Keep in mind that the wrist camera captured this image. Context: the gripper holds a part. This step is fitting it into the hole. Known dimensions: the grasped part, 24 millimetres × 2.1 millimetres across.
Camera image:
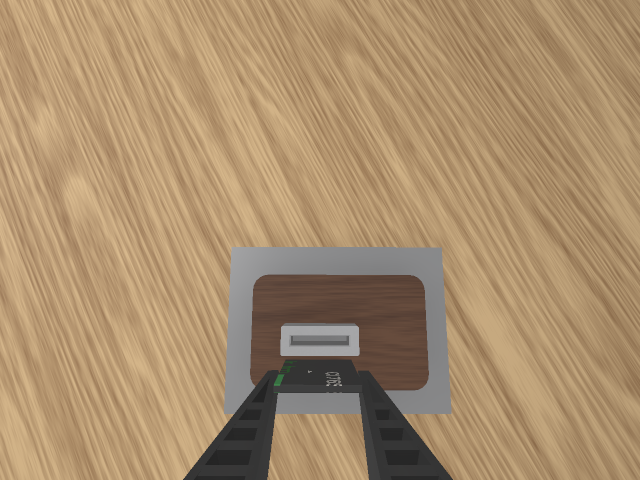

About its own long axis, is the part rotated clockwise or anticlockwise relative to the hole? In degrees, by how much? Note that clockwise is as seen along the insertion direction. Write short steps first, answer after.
Across its leading end, its midline runs from (285, 362) to (351, 362)
Matched to the hole, that would run from (285, 362) to (351, 362)
So it's rolled about 0°
Answer: 0 deg
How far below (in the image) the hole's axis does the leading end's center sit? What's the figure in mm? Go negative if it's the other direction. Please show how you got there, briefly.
Leading end at (318, 362), hole at (319, 340)
Gap along the axis ≈ 22.9 mm
Pushed straight in, it lands at (318, 350)
Its miss has a component of 9.5 px toward the bottom of the picture
Scale that way ≈ 2.36 px/mm
Offset = 9.5 / 2.36 = 4.0 mm
Answer: 4.0
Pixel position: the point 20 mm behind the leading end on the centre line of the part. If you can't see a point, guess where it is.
(318, 376)
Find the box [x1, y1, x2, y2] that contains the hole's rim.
[290, 336, 349, 345]
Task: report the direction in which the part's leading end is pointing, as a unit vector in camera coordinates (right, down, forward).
[0.00, 0.16, 0.99]
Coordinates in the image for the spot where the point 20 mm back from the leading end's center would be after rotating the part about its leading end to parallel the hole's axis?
(318, 376)
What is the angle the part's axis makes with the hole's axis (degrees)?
0
